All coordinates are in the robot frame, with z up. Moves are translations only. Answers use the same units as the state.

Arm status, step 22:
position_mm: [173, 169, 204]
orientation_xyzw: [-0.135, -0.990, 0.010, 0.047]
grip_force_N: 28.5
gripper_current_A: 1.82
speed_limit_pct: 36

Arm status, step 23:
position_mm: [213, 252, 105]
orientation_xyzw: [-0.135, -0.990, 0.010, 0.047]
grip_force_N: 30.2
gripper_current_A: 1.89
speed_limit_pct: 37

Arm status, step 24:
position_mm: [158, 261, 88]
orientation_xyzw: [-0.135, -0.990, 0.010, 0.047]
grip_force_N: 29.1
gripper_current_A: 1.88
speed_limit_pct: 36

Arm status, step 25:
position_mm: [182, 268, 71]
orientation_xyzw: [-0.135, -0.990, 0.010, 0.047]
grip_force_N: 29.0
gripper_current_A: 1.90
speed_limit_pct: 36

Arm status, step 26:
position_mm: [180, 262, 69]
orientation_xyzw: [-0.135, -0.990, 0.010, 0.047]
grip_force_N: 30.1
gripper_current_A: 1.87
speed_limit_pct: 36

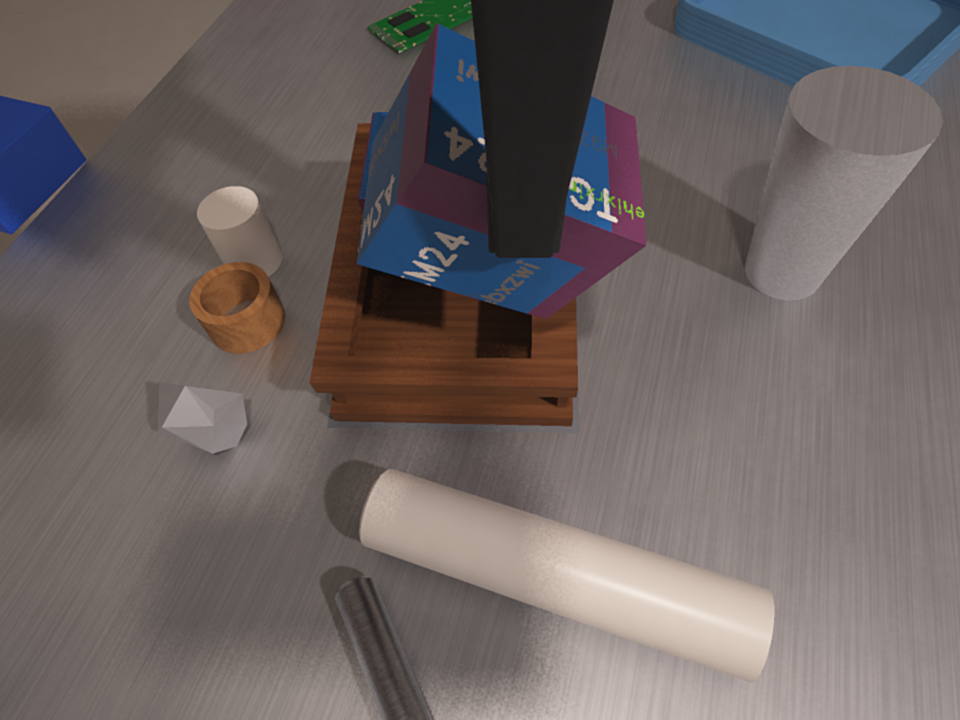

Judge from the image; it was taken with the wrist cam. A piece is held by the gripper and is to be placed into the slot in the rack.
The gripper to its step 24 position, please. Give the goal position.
[158, 261, 88]
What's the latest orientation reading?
[-0.135, -0.990, 0.010, 0.047]
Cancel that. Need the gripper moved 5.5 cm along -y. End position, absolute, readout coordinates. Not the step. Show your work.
Now at [180, 262, 69]
Move by [0, -55, 0]
x: 180 + 0 = 180
y: 262 - 55 = 207
z: 69 + 0 = 69
=> [180, 207, 69]
